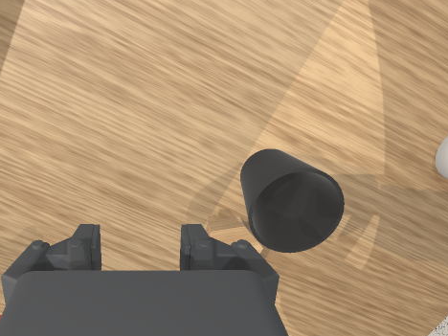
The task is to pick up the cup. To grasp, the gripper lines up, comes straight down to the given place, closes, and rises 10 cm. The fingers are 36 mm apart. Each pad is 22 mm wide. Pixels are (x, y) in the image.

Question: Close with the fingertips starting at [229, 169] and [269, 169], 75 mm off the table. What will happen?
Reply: A finger hits the cup on the way in.
